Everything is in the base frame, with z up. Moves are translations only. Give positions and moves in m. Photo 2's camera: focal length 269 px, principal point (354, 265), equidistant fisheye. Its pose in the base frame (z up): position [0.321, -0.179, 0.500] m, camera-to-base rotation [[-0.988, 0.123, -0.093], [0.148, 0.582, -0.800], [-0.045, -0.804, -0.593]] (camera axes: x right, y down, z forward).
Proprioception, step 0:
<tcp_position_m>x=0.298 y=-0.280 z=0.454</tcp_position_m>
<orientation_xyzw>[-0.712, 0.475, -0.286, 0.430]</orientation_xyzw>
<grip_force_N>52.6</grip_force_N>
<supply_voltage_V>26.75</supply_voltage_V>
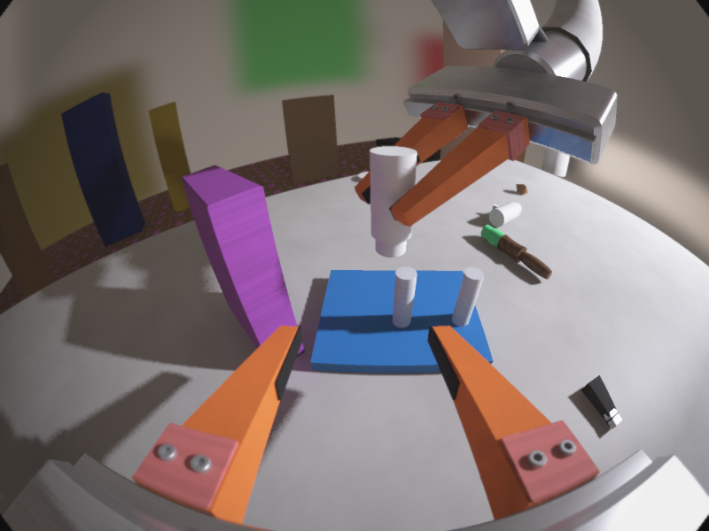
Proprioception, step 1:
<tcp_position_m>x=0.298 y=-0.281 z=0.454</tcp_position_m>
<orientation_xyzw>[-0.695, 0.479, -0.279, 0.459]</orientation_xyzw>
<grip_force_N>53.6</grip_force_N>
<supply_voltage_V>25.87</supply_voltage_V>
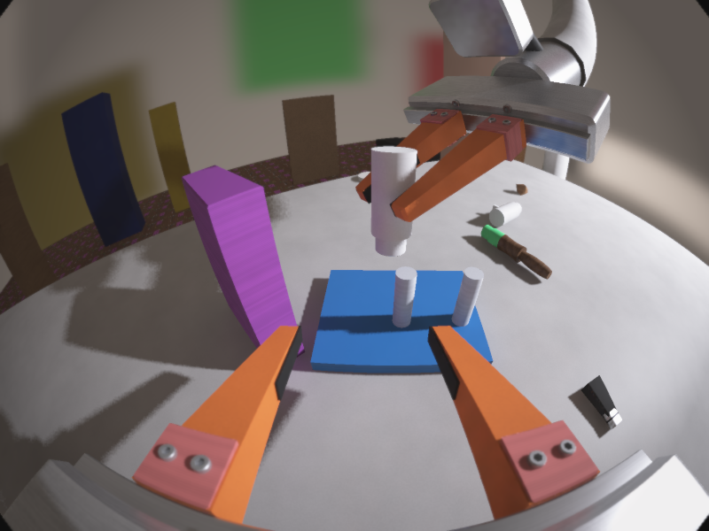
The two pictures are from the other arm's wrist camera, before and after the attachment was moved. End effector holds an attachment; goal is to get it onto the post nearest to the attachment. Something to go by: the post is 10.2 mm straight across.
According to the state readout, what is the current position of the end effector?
x=0.298 y=-0.281 z=0.454

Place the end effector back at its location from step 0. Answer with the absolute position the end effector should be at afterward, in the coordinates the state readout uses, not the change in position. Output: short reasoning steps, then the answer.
Now at x=0.298 y=-0.281 z=0.454
Move by x=0.000 y=0.001 z=0.000
x: 0.298 + 0.000 = 0.298
y: -0.281 + 0.001 = -0.280
z: 0.454 + 0.000 = 0.454
Answer: x=0.298 y=-0.280 z=0.454

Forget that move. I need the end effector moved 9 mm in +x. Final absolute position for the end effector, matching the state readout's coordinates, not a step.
x=0.307 y=-0.281 z=0.454
